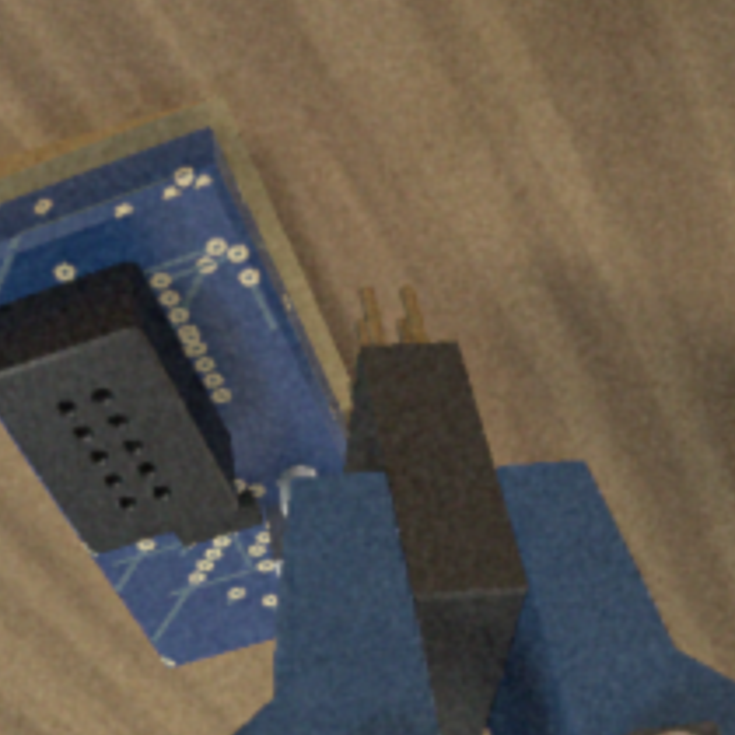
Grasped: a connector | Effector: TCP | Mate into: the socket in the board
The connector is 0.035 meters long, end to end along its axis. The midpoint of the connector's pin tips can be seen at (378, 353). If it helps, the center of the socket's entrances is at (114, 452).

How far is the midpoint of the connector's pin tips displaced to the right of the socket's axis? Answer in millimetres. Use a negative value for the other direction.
25
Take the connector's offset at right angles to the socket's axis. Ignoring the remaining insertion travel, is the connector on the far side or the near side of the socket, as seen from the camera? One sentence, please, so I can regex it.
It is on the near side.
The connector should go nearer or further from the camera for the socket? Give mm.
Further, 10 mm.
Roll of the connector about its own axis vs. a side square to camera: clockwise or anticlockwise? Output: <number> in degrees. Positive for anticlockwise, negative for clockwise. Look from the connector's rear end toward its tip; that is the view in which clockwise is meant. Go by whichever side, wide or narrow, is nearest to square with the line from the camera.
-16
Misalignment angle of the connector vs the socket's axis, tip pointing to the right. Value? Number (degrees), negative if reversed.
0
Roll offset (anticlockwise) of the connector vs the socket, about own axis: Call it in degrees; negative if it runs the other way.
-22
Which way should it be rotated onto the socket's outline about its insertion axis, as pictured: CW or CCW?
CCW
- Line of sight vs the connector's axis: 43°
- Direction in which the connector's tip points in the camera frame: [0.00, -0.60, 0.80]
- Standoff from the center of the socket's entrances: 2 mm
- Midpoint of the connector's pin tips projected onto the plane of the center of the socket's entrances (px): (374, 336)
